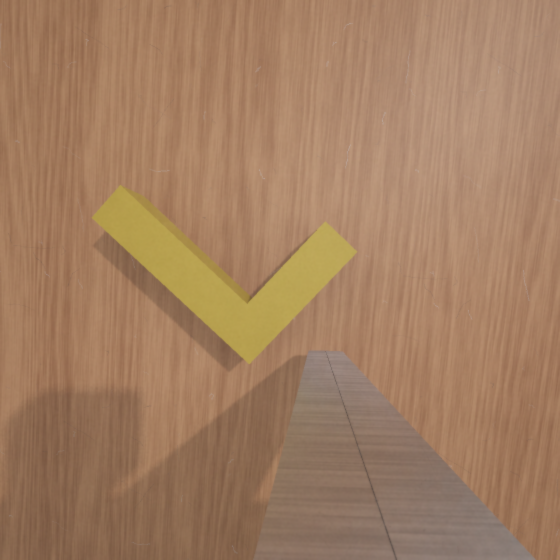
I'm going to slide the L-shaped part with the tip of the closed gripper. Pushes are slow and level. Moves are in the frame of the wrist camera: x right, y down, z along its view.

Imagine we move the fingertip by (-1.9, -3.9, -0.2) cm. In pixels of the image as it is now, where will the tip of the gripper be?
(280, 261)

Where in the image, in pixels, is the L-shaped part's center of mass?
(230, 275)

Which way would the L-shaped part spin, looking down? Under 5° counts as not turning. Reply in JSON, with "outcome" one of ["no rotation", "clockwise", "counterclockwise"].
{"outcome": "counterclockwise"}
